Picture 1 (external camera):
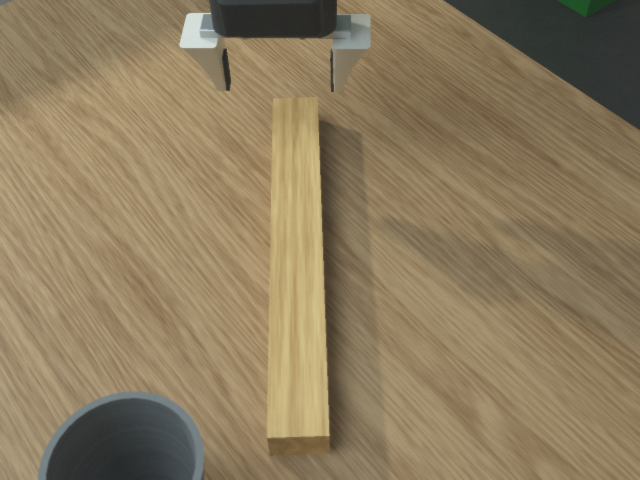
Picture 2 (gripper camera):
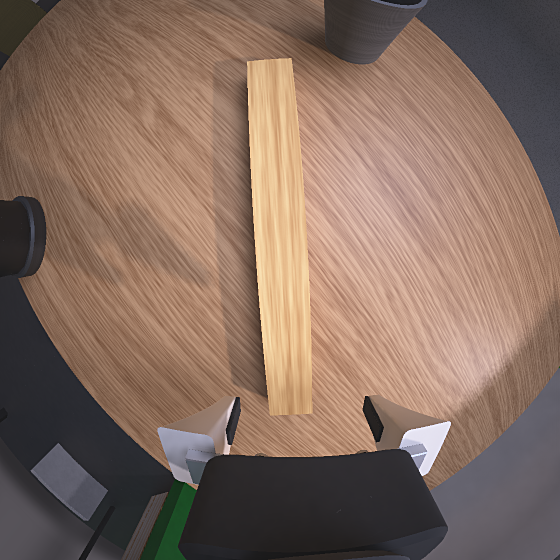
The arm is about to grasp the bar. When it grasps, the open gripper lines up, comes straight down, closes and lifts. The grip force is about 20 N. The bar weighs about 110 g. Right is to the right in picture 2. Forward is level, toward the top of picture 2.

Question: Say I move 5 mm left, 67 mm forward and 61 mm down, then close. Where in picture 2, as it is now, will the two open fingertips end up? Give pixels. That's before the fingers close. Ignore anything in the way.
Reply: (244, 264) and (340, 265)

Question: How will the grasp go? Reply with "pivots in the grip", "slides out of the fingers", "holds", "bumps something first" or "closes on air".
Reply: holds
